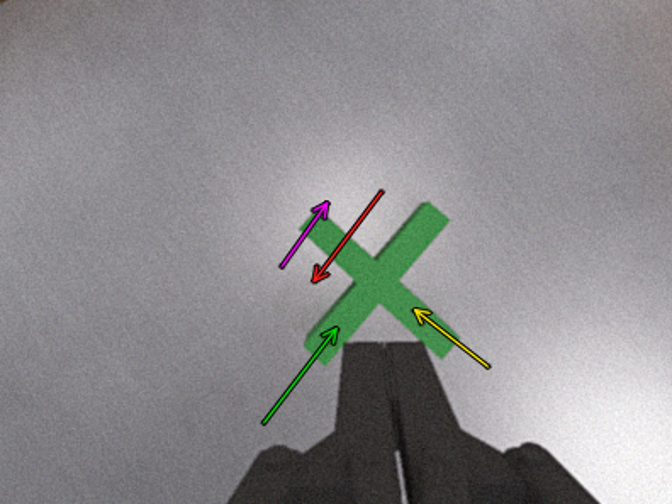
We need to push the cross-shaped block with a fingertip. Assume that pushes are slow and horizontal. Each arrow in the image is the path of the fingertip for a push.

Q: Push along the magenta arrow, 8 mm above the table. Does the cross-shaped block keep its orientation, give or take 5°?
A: No
